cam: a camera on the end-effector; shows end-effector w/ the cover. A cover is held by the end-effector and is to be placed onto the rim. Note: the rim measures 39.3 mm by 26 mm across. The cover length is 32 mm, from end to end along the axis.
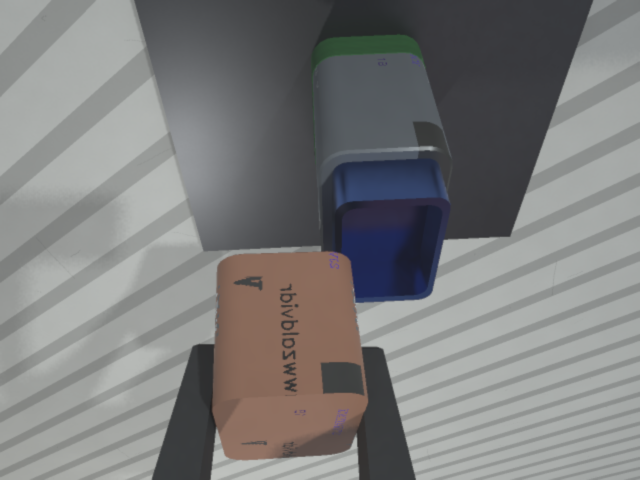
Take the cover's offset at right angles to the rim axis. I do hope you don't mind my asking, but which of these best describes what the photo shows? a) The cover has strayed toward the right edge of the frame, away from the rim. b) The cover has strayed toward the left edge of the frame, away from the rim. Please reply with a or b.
b
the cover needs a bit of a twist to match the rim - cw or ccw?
ccw
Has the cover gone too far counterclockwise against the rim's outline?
No
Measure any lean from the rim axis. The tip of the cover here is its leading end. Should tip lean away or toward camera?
away
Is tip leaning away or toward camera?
toward
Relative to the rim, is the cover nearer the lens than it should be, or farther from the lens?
Farther
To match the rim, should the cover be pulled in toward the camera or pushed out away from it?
Pulled in
